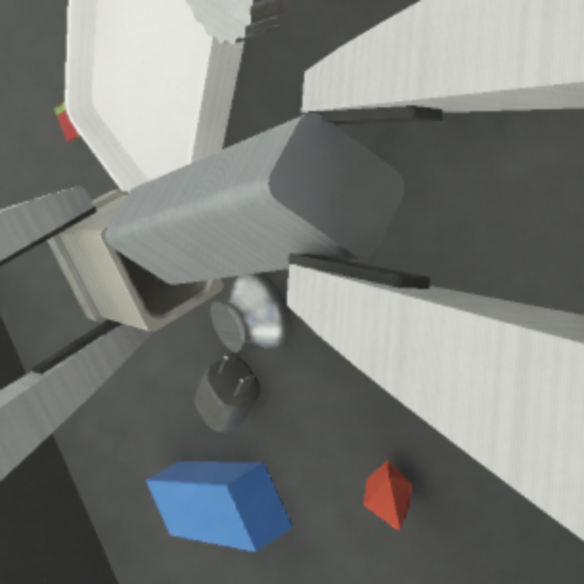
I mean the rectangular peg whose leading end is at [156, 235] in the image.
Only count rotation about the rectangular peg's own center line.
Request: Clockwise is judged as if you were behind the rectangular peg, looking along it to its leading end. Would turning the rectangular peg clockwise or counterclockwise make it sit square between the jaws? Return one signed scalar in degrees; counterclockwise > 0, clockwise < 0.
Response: 29
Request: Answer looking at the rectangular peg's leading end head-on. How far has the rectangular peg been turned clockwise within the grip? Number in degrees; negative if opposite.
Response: -29
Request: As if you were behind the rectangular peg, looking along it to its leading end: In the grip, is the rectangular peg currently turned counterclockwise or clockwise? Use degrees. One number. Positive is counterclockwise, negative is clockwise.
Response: -29
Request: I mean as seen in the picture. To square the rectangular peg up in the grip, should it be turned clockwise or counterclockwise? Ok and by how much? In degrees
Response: counterclockwise, 29°
